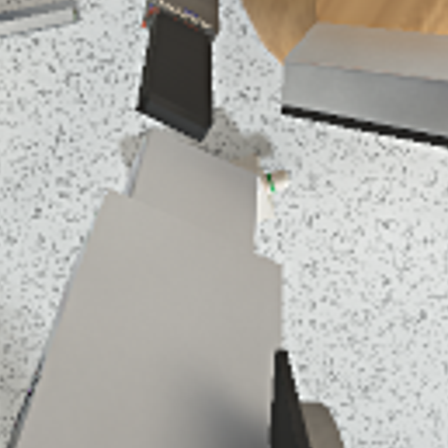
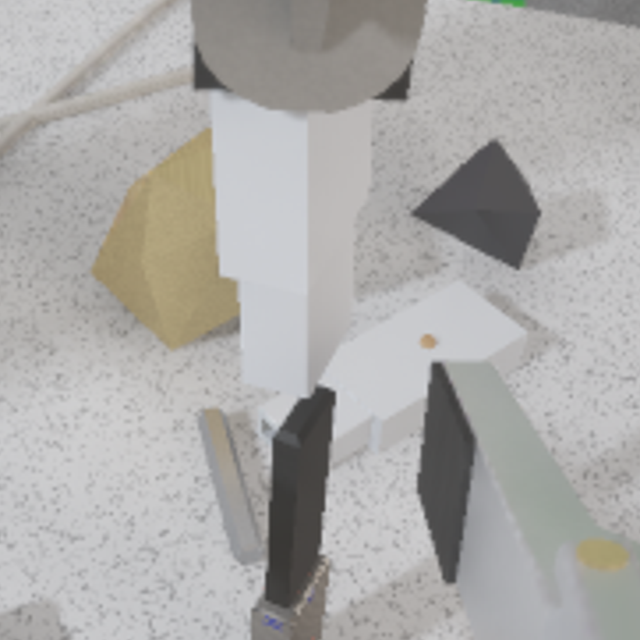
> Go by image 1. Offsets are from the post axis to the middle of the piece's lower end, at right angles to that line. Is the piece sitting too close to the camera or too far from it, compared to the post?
Too far
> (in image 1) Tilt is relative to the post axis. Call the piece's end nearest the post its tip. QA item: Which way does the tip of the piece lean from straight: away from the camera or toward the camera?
The tip leans 3° toward the camera.
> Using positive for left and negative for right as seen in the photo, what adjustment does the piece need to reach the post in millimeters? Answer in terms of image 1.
+3.3 mm
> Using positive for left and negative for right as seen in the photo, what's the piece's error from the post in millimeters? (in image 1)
-3.3 mm
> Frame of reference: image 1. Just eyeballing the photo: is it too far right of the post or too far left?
It's too far right.
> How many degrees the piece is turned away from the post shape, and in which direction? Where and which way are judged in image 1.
4° counterclockwise
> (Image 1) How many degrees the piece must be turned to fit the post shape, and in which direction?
4° clockwise
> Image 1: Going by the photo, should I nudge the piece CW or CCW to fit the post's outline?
Nudge it 4° CW.
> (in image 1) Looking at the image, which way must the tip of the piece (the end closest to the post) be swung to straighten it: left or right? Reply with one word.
left
